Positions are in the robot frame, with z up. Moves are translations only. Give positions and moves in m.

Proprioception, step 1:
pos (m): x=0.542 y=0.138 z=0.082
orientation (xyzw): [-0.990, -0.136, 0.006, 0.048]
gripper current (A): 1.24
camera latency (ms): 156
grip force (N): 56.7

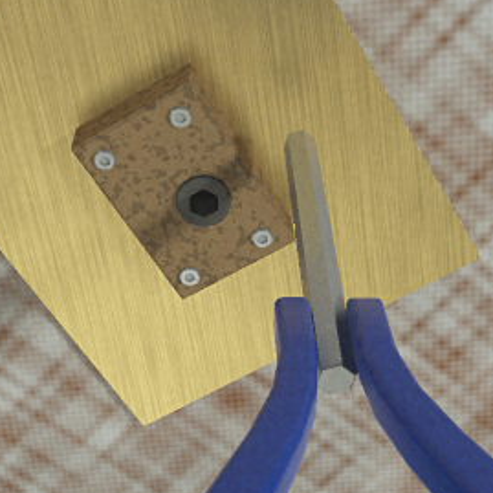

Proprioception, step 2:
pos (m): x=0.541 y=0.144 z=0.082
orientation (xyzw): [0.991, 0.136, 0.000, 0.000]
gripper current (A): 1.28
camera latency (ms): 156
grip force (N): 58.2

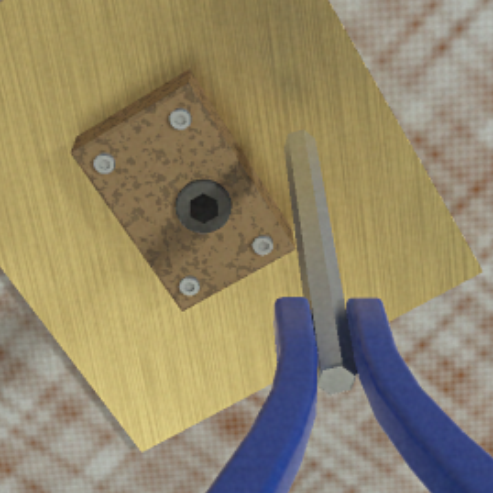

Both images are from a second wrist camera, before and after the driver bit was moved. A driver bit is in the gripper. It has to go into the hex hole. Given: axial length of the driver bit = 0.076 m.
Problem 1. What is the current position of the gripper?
x=0.541 y=0.144 z=0.082
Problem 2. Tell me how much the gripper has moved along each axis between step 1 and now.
x=-0.001 y=0.006 z=0.000
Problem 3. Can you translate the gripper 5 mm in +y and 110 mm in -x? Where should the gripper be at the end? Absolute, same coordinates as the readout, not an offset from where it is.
x=0.431 y=0.149 z=0.082
